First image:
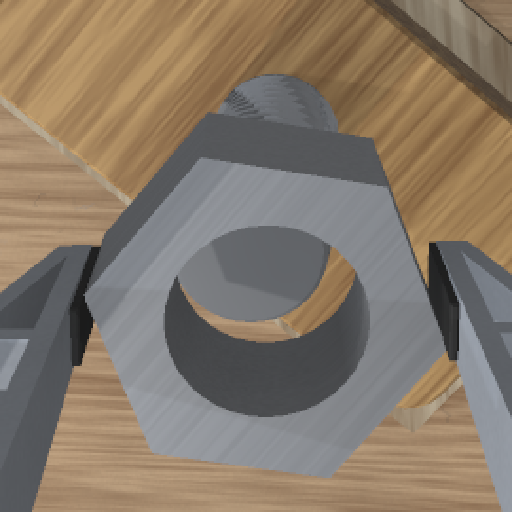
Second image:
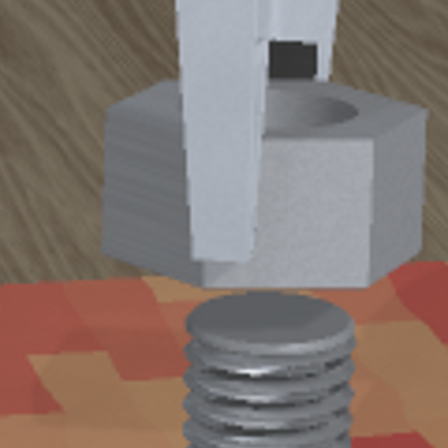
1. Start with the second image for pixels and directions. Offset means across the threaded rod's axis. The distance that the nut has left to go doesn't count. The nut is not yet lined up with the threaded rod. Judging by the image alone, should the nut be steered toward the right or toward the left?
Toward the right
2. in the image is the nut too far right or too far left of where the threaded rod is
too far left
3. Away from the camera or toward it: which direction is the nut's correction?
Toward the camera.
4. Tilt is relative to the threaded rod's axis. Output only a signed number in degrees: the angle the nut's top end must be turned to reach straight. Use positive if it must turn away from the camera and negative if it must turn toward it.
-5
